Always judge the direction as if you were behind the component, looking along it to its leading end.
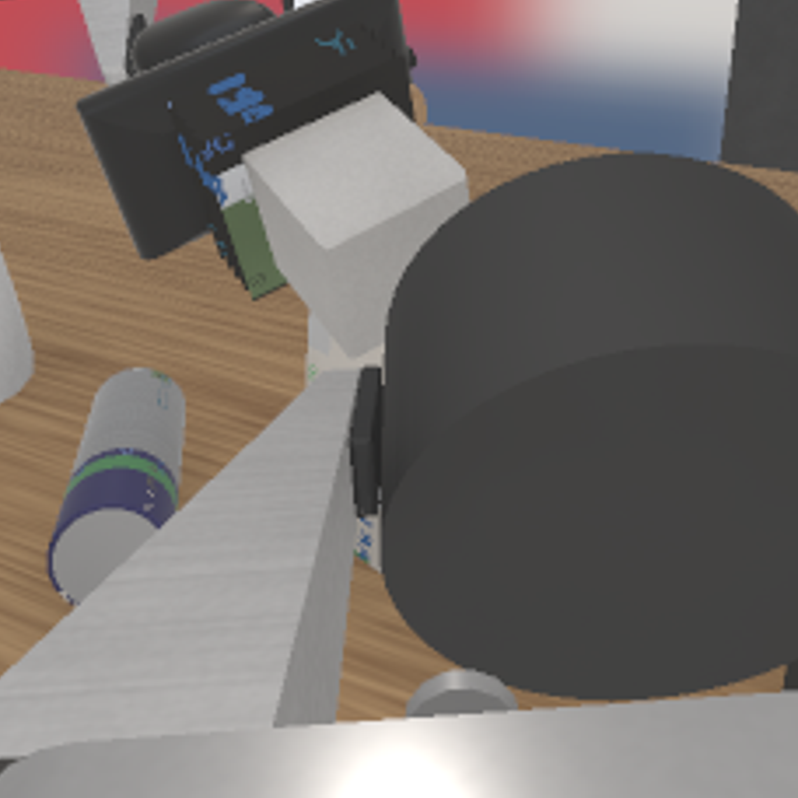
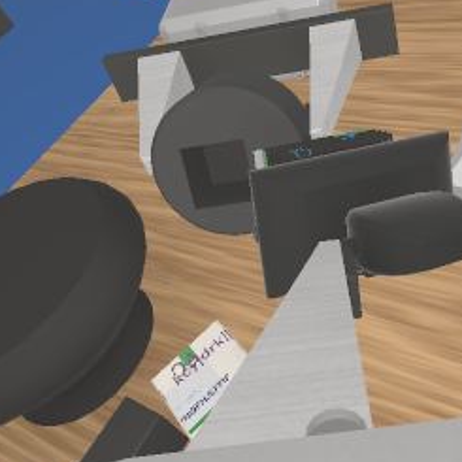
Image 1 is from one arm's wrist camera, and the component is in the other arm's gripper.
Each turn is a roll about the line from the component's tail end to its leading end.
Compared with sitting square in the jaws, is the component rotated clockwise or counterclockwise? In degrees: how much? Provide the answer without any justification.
0°
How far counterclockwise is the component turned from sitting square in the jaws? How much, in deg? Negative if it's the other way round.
0
